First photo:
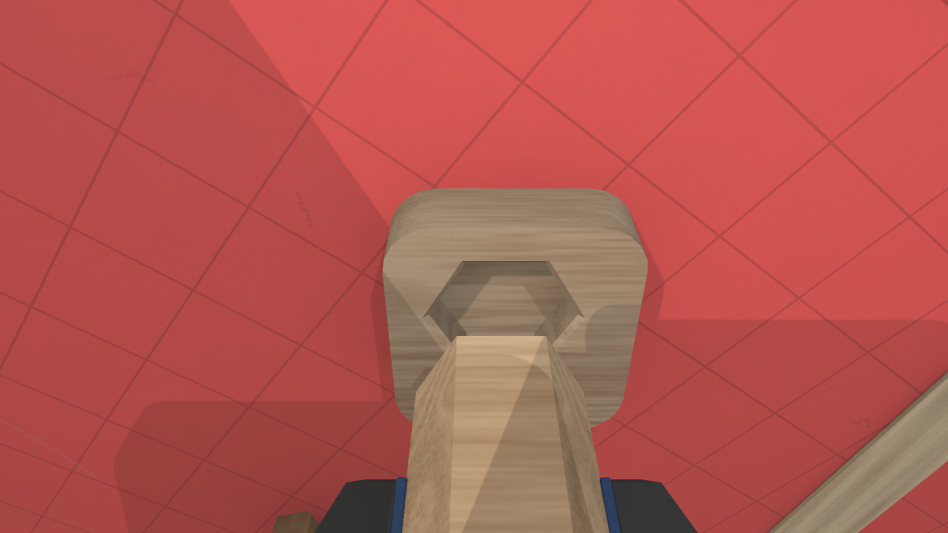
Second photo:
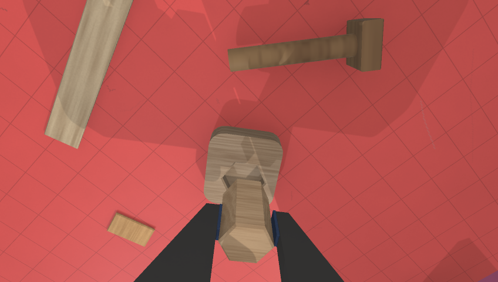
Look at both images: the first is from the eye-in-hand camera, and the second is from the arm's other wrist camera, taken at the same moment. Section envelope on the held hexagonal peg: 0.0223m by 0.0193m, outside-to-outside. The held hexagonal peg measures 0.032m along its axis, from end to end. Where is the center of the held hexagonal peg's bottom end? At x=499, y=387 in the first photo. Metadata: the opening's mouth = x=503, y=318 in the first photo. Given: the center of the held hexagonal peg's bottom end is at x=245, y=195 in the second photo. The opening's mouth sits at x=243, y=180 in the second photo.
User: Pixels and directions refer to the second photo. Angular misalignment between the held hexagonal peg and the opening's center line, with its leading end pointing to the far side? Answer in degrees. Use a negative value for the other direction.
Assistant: -2
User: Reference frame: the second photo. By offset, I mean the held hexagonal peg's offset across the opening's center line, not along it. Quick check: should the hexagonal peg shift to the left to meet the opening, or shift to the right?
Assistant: It should shift to the left.
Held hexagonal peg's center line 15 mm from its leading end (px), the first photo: x=503, y=479
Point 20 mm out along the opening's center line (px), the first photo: x=509, y=421
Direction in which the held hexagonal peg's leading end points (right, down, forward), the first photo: [0.00, -0.55, 0.83]
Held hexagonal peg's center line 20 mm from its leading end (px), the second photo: x=246, y=223
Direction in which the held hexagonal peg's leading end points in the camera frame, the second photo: [-0.02, -0.43, 0.90]
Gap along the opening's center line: 0.014 m
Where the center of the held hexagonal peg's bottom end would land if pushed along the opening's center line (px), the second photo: x=245, y=180
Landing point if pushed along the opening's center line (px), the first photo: x=496, y=319
